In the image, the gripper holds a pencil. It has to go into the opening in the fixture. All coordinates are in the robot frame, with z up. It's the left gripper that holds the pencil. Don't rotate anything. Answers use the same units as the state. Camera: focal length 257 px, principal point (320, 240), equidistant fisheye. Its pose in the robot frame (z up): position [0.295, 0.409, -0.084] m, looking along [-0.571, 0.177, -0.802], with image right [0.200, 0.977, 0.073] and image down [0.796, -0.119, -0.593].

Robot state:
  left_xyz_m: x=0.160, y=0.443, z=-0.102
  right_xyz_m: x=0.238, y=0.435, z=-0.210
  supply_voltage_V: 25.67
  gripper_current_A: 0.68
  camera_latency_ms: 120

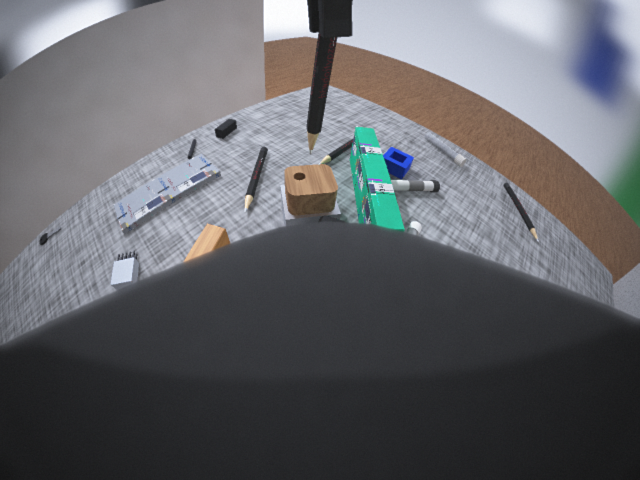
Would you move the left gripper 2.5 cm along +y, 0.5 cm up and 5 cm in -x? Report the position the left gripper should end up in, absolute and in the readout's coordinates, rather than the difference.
x=0.110, y=0.468, z=-0.097
